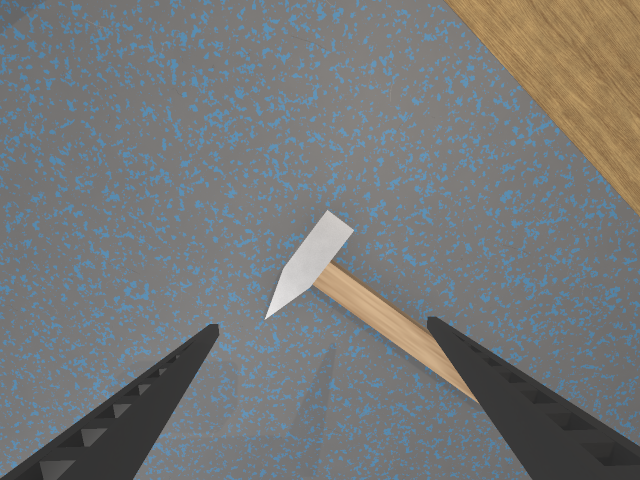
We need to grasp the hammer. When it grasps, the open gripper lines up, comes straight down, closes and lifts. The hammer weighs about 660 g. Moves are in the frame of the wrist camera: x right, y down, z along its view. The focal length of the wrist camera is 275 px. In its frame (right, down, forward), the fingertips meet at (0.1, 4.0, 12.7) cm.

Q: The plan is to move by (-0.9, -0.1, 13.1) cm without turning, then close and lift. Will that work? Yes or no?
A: No

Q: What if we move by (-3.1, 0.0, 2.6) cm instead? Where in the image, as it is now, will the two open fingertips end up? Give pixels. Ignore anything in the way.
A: (179, 314) and (352, 308)

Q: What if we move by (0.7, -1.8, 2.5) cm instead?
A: (249, 281) and (422, 276)

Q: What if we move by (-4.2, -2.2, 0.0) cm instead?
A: (128, 281) and (336, 274)

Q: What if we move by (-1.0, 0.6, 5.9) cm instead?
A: (237, 310) and (378, 305)
